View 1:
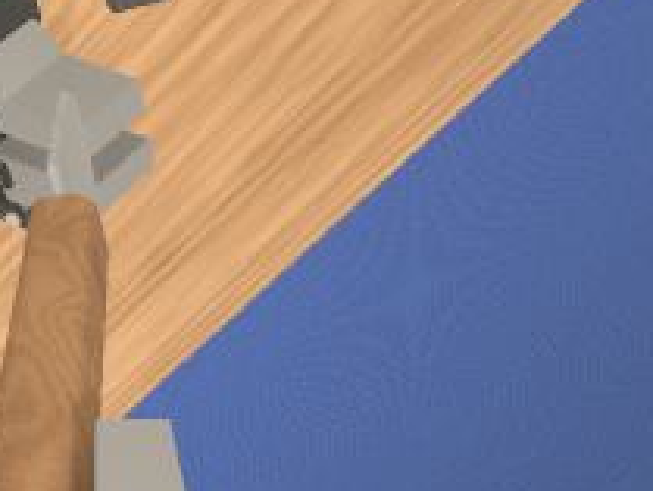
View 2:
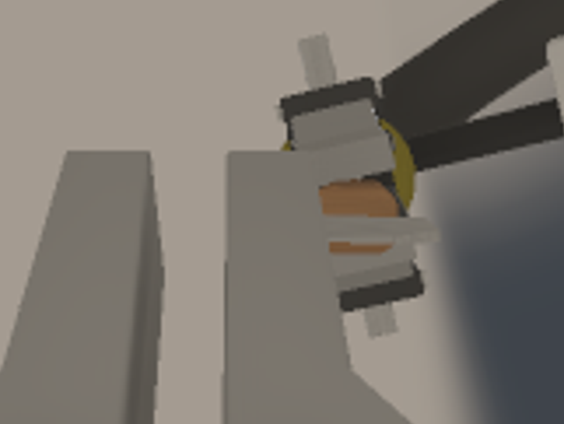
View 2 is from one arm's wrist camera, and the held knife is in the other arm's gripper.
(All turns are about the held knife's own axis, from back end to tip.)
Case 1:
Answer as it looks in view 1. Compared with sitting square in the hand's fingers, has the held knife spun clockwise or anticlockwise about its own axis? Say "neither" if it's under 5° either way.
anticlockwise
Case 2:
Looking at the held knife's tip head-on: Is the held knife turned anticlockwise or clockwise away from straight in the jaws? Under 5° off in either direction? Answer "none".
clockwise
